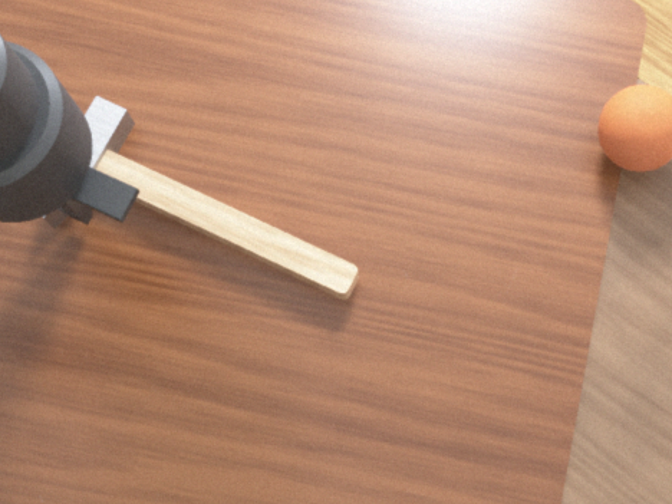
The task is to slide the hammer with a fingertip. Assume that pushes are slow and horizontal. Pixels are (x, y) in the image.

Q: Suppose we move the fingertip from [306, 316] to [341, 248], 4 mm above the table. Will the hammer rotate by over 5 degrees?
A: Yes
